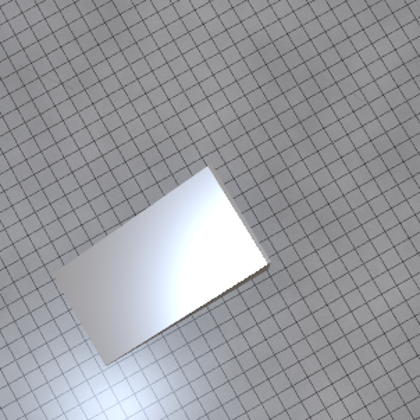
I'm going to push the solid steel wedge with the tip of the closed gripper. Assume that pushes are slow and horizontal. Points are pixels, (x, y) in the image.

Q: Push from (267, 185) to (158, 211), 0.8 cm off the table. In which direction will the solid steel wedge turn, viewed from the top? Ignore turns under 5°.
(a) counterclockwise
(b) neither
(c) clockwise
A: a
